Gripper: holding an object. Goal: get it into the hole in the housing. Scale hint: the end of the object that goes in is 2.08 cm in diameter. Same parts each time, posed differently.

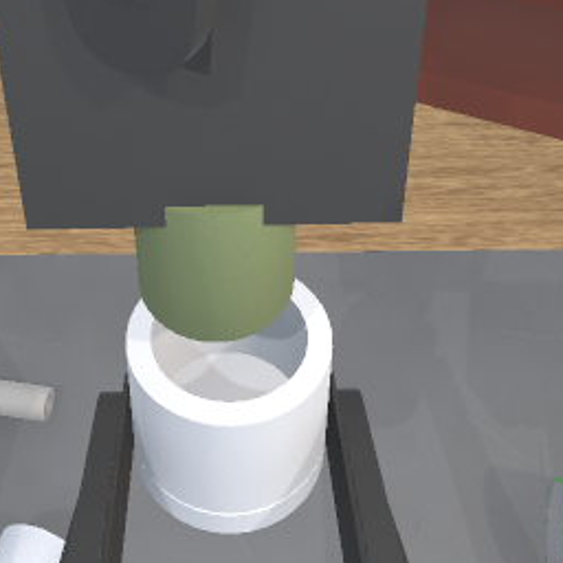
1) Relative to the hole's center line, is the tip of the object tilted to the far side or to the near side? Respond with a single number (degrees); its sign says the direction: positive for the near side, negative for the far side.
0

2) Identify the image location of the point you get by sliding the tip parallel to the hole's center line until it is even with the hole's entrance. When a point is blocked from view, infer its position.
[217, 348]

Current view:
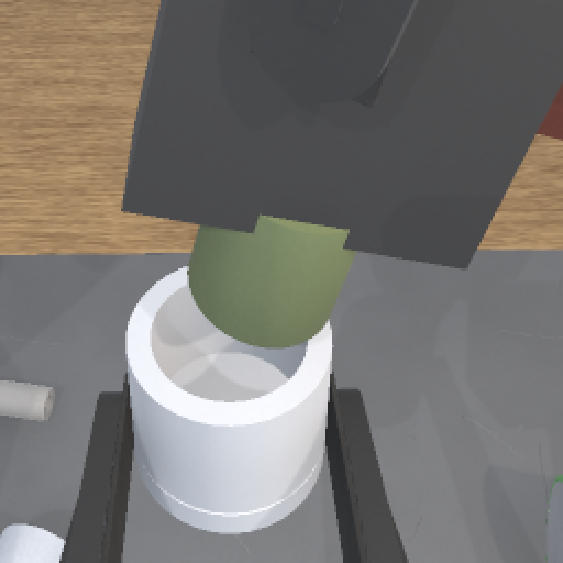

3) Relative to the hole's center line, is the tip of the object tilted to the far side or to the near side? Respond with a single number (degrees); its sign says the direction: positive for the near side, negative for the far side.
0

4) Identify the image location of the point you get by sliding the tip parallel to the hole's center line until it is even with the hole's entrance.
[257, 333]

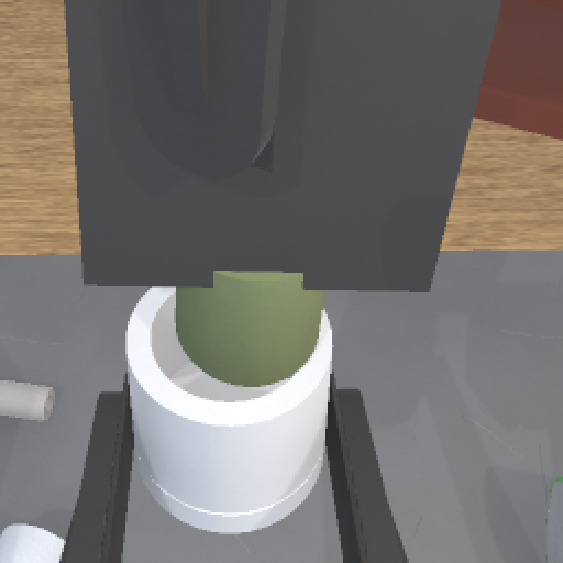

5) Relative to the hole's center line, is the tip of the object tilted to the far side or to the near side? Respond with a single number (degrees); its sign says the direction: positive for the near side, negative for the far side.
-3

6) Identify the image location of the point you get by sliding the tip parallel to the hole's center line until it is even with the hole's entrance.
[246, 331]

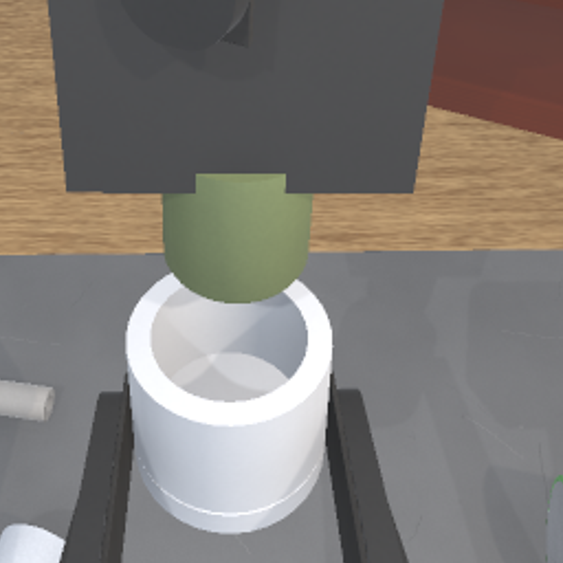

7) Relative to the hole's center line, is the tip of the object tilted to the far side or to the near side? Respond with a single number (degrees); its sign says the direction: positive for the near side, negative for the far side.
0

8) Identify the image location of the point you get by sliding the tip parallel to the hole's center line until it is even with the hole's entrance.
[235, 307]

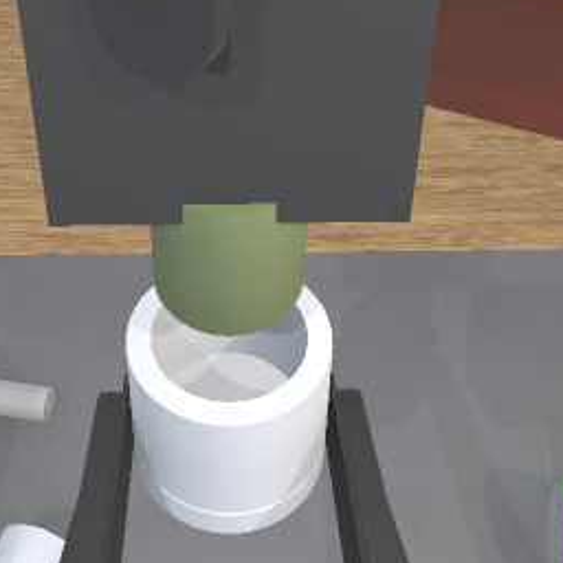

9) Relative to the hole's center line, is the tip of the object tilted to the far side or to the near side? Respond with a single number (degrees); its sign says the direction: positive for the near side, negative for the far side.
0

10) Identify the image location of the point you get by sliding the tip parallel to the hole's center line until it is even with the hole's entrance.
[229, 332]

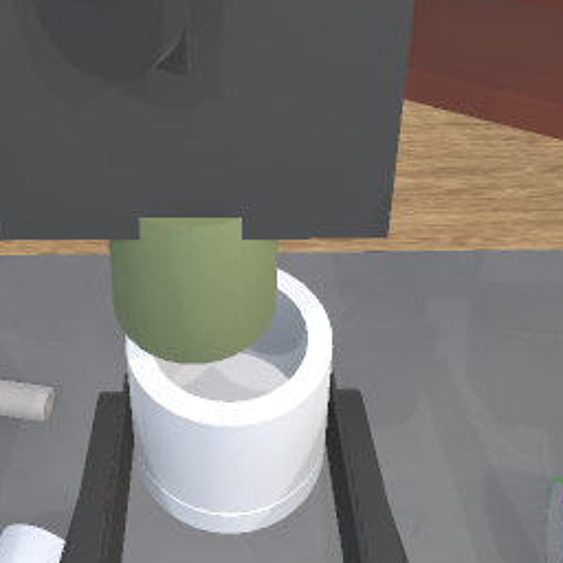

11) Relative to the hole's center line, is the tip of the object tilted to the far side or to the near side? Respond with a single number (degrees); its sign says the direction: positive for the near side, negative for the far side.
2

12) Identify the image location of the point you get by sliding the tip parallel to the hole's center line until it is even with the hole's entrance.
[197, 377]

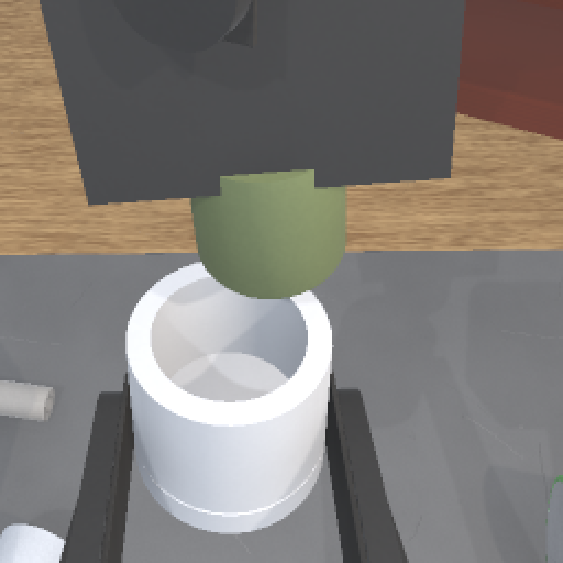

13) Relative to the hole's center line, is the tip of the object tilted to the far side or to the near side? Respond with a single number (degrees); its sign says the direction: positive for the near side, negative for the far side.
-4

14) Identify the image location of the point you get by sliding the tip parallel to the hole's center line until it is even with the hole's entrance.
[269, 318]

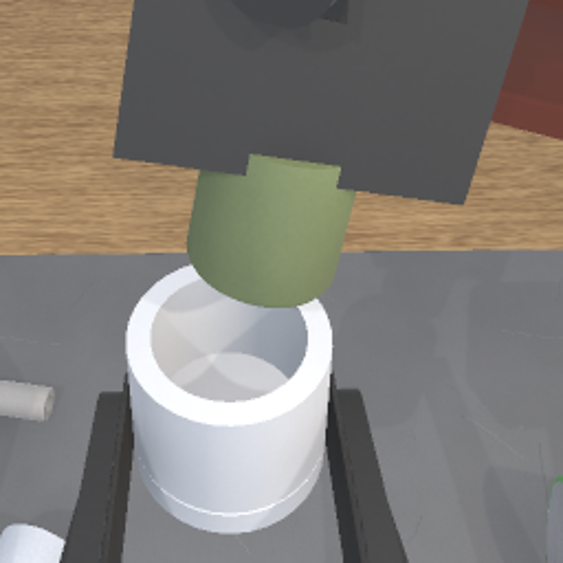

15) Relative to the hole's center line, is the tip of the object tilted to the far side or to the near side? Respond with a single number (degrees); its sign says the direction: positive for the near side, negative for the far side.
8

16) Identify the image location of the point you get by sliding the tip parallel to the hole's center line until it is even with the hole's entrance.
[258, 330]
